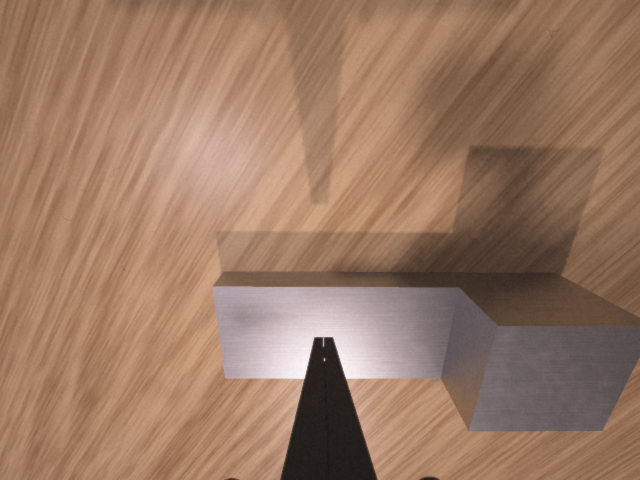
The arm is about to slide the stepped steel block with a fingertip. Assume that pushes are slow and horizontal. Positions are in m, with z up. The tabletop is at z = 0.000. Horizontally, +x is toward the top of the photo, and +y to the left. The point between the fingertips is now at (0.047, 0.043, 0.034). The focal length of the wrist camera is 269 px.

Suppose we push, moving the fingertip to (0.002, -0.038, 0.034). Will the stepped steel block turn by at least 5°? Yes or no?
Yes

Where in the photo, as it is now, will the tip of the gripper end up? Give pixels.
(510, 424)

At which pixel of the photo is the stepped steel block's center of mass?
(436, 336)
